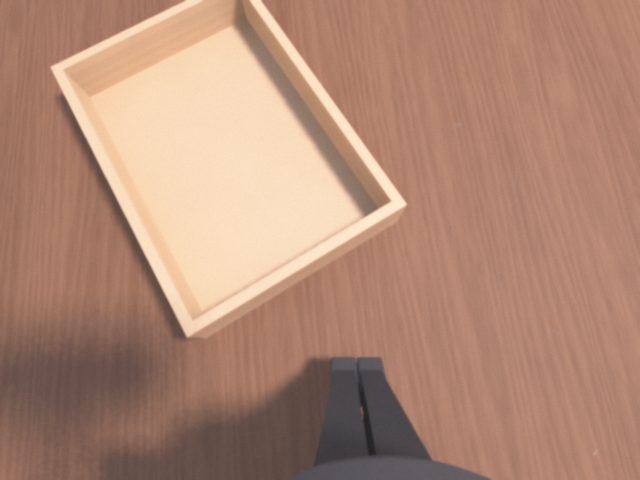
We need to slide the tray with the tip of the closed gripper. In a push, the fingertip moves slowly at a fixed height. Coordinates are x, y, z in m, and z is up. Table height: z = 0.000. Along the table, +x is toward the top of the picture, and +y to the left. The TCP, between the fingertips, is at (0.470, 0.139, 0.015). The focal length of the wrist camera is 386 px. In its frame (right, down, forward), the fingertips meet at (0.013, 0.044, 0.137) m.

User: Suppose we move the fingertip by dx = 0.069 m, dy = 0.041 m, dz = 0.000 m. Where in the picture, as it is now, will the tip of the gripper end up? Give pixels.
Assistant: (249, 185)

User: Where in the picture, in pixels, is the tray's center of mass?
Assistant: (227, 150)

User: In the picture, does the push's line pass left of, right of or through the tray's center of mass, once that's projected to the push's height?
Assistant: Through it

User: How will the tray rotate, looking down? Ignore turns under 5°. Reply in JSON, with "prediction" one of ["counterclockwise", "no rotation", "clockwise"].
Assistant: {"prediction": "no rotation"}
